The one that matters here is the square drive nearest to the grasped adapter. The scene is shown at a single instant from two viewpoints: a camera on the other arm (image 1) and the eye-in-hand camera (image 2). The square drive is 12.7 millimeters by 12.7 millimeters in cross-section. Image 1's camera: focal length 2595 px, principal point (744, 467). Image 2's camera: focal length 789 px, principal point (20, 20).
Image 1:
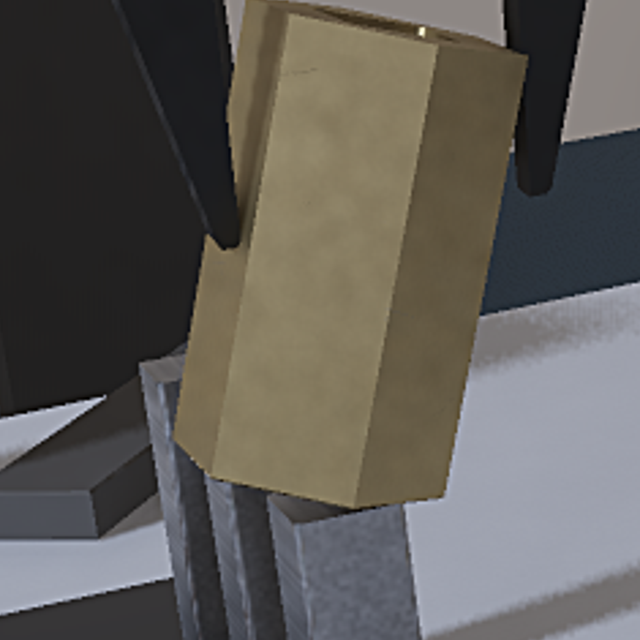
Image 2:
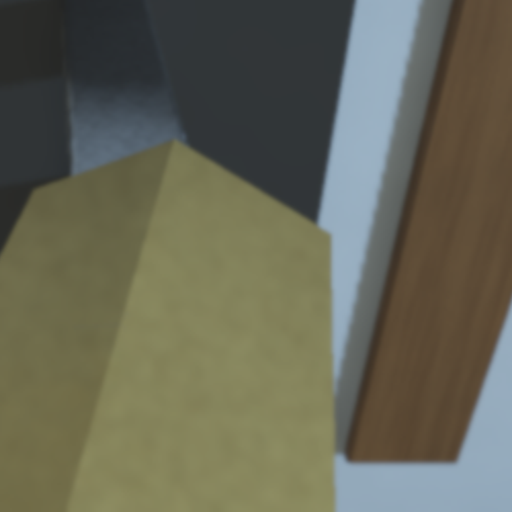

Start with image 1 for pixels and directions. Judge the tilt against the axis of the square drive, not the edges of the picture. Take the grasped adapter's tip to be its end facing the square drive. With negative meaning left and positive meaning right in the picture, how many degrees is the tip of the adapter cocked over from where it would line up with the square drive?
-17°

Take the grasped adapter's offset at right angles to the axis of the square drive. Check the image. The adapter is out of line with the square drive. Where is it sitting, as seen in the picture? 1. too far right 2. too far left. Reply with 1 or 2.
2

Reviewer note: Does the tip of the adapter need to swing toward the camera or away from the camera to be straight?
The tip needs to swing 3° away from the camera.

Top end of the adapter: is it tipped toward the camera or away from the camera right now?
away

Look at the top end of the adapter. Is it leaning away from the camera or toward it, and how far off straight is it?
Away from the camera, 3 degrees

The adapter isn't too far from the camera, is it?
No, it isn't.

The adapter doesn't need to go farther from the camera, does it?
Yes, it does.

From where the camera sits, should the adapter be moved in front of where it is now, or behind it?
behind
